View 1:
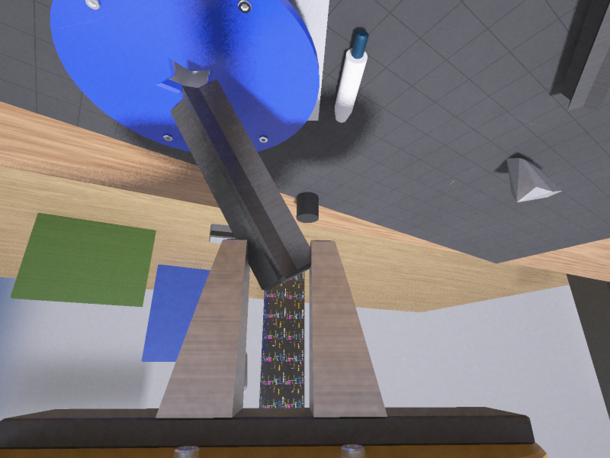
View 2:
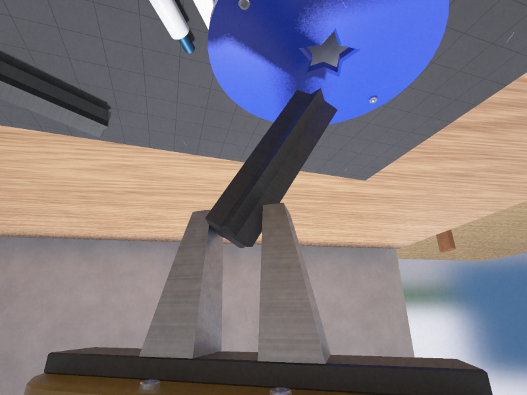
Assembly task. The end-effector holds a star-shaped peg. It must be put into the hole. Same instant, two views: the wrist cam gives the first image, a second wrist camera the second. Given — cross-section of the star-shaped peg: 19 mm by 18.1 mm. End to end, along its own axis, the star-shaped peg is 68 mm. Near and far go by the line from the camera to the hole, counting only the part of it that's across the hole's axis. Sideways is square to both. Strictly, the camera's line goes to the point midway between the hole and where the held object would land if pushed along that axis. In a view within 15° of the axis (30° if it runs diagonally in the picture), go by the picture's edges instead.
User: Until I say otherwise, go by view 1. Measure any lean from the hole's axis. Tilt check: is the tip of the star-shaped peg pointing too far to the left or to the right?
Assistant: left

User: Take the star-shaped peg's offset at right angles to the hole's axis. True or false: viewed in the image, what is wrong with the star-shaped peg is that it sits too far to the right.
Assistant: True

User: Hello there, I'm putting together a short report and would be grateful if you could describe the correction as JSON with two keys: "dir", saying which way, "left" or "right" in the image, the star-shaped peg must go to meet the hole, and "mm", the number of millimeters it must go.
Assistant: {"dir": "left", "mm": 3}

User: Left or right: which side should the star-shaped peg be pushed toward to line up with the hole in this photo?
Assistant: left

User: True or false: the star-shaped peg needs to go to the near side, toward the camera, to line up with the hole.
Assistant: False

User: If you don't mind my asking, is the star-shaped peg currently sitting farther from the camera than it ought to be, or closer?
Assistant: closer
